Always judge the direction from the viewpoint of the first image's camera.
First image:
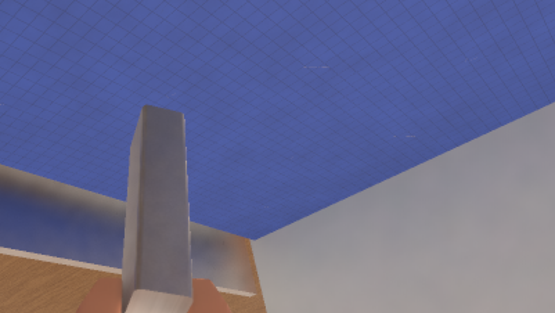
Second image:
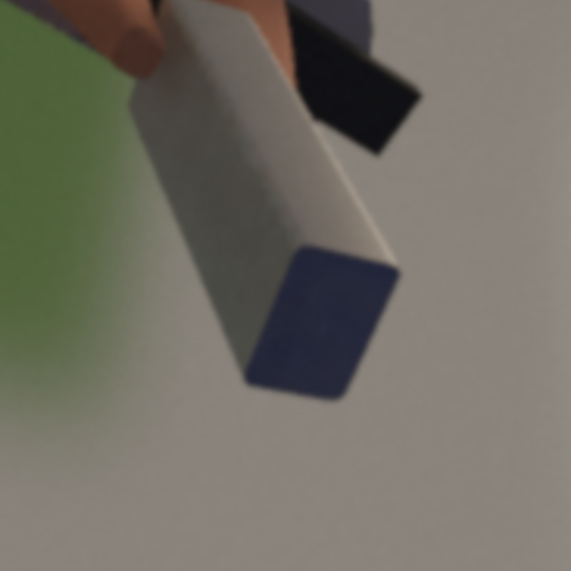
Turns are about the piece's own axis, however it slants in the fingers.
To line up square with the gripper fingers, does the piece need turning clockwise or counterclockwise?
Counterclockwise
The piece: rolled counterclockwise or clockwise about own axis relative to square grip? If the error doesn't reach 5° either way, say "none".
Clockwise
